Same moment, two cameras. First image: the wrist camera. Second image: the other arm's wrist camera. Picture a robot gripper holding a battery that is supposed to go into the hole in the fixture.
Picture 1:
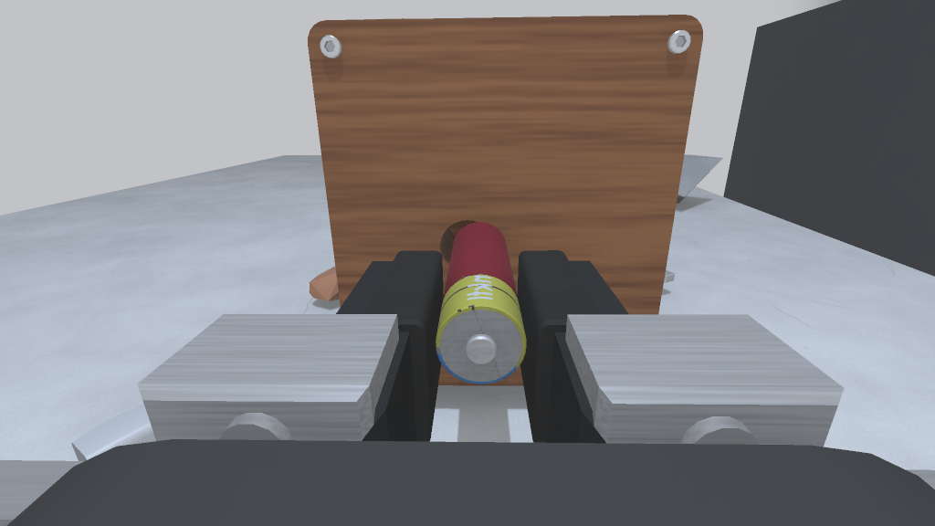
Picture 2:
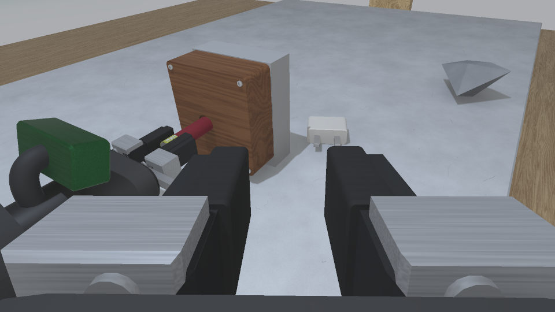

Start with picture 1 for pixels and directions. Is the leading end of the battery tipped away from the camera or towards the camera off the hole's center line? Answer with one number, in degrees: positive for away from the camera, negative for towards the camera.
0
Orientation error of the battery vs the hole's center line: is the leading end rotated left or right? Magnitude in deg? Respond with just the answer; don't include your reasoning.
0°
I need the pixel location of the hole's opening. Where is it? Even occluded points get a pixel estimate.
(467, 247)
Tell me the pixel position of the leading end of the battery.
(479, 247)
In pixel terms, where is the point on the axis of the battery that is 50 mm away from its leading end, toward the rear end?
(480, 347)
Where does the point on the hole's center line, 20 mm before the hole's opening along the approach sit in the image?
(465, 274)
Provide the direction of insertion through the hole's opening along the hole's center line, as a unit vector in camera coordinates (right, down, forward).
[0.02, -0.34, 0.94]
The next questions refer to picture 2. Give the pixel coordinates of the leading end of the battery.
(207, 123)
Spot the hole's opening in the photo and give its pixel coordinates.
(204, 122)
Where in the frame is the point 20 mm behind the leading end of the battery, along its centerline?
(191, 133)
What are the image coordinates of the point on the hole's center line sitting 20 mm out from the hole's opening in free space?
(189, 131)
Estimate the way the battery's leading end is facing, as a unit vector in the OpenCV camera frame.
[0.54, -0.50, 0.67]
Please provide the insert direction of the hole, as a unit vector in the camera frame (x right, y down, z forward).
[0.54, -0.50, 0.68]
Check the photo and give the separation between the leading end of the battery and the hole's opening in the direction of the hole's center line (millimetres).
0.2 mm
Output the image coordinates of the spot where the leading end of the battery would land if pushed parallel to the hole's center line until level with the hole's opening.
(207, 123)
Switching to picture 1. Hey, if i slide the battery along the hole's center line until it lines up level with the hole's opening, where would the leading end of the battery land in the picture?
(479, 247)
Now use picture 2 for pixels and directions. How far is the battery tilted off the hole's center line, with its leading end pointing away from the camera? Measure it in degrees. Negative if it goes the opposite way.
0
